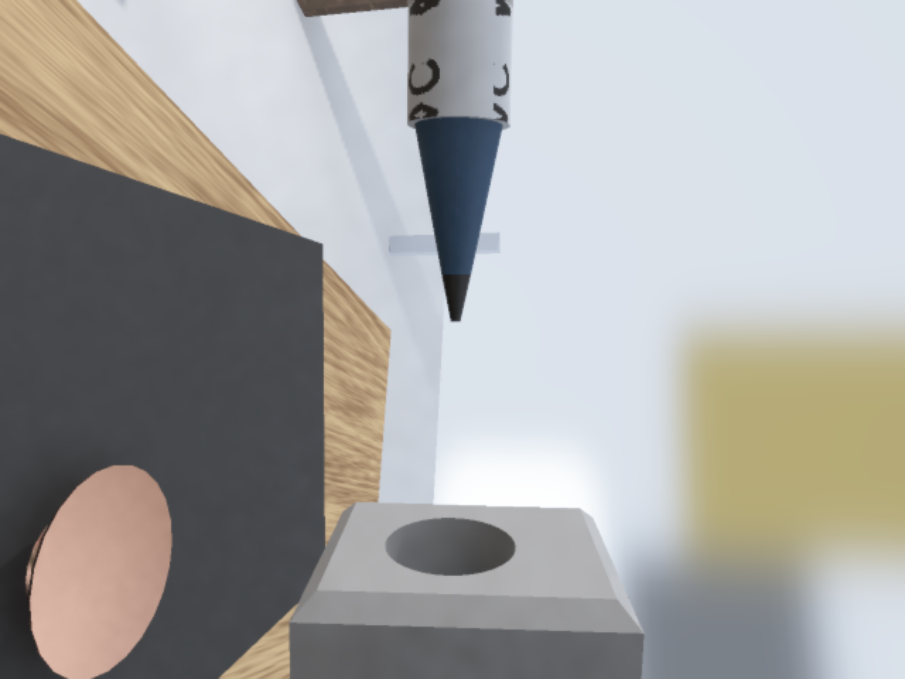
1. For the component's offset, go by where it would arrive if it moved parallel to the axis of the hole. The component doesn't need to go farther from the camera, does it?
Yes, it does.
